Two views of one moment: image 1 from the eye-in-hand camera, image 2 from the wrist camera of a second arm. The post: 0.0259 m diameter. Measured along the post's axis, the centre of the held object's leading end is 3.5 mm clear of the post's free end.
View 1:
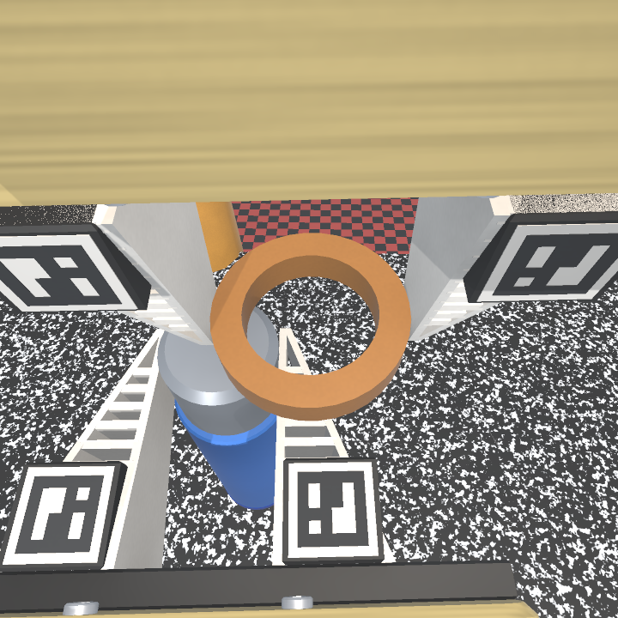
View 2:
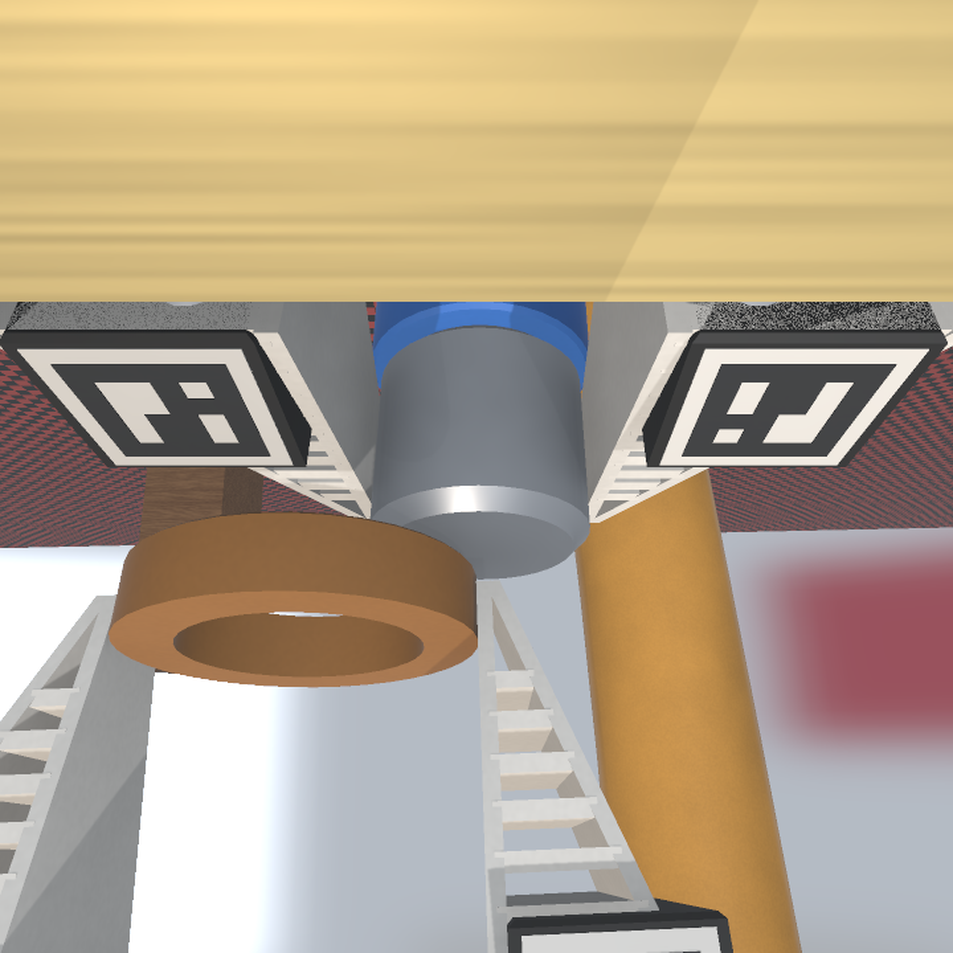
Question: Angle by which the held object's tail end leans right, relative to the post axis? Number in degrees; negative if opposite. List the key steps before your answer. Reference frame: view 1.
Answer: Leading end at (311, 329)
10 mm back along its center line: (310, 305)
If it were straight, that would be at (312, 304)
The difference has a component of 2.2 px left
At about 5.19 px/mm, that's 2.2 / 5.19 = 0.4 mm
Its tail end leans asin(0.4 / 10) = 2° that way, so its leading end points right
=> -2
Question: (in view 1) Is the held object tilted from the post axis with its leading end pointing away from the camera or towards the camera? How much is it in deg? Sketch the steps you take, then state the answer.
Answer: If it were straight, the held object would be seen about 29° from end-on
It's seen about 28° from end-on
Its tail end leans 29 - 28 = 1° towards the camera, so its leading end points away from the camera
=> away, 1°
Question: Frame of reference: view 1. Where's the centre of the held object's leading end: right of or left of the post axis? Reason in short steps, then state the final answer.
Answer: Leading end at (311, 329), post at (217, 343)
Gap along the axis ≈ 3.5 mm
Pushed straight on, it lands at (310, 337)
Its miss has a component of 93.7 px right
Scale that way ≈ 4.7 px/mm
Offset = 93.7 / 4.7 = 19.9 mm
=> right
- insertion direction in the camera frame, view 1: [-0.03, 0.54, 0.84]
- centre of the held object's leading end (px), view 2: (308, 581)
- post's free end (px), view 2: (479, 549)
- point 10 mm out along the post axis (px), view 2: (479, 634)
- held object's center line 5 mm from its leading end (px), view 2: (305, 623)
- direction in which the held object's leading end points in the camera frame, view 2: [-0.04, -0.87, 0.48]
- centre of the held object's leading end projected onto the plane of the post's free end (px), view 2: (312, 553)
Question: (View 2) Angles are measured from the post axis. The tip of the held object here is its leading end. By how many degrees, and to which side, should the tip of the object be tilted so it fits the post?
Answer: 2° to the right
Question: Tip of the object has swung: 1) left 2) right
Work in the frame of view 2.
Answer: 1
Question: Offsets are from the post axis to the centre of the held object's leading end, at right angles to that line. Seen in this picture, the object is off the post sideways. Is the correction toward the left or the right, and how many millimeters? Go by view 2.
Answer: Toward the right, 19.6 mm
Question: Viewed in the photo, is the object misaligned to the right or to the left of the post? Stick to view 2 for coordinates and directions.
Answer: Left
